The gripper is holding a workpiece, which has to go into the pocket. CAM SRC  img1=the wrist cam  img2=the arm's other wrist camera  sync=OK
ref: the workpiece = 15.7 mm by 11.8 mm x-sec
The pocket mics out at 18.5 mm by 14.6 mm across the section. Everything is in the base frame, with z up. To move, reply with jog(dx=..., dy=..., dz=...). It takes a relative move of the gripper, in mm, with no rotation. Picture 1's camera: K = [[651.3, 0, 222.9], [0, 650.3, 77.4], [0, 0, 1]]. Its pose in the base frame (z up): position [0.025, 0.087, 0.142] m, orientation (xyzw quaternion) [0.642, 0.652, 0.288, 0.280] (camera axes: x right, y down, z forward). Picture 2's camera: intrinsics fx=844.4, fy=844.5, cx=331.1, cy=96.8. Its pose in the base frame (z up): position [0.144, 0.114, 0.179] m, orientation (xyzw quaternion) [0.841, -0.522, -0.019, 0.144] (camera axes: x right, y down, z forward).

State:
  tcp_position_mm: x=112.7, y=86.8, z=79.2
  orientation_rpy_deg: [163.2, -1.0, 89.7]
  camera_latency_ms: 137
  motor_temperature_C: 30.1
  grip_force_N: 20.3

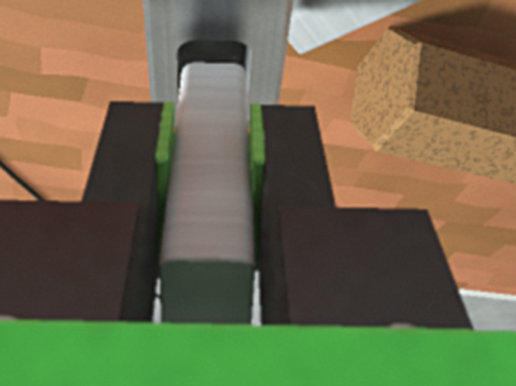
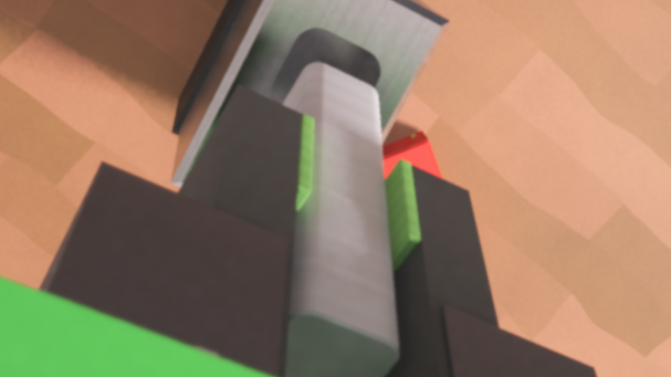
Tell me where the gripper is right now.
x=112.7, y=86.8, z=79.2
